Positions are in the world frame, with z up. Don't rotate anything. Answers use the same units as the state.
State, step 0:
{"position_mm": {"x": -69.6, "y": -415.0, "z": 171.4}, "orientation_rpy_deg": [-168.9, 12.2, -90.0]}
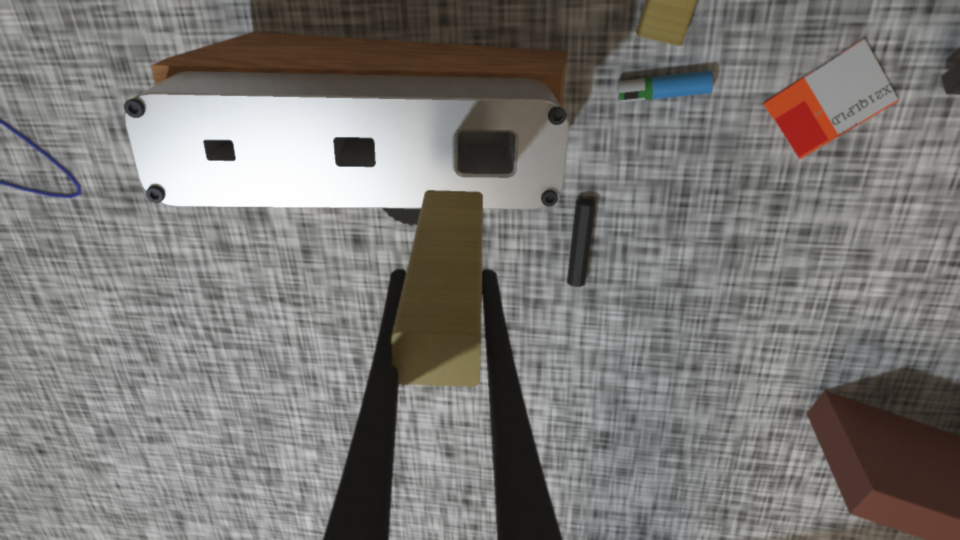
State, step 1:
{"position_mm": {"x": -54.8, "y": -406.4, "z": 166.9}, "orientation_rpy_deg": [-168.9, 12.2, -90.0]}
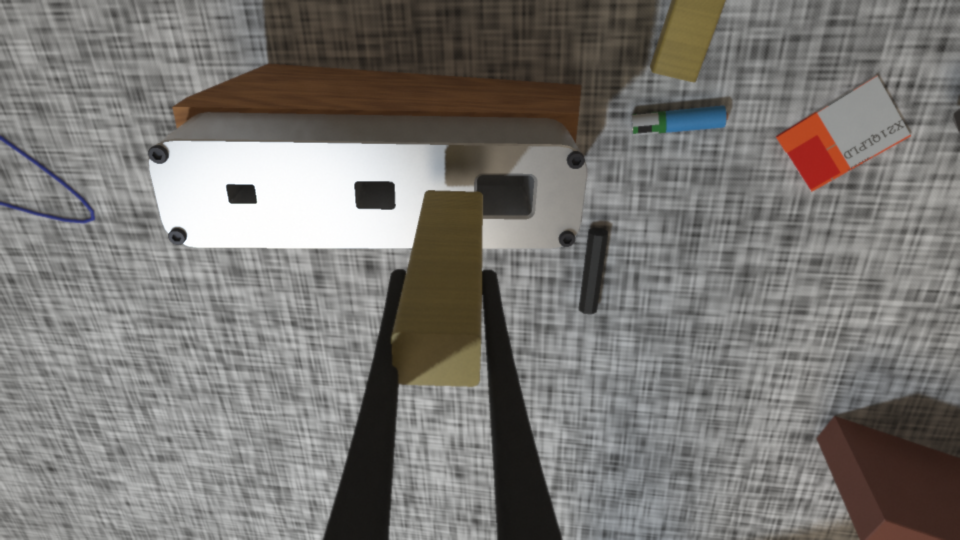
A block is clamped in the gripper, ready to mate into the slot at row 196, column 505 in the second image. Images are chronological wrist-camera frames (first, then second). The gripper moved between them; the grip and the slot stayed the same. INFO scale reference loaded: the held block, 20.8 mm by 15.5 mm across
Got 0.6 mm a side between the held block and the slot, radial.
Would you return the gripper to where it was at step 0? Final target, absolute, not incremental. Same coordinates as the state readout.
{"x": -69.6, "y": -415.0, "z": 171.4}
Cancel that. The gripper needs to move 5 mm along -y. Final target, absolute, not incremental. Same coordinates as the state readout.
{"x": -54.8, "y": -411.4, "z": 166.9}
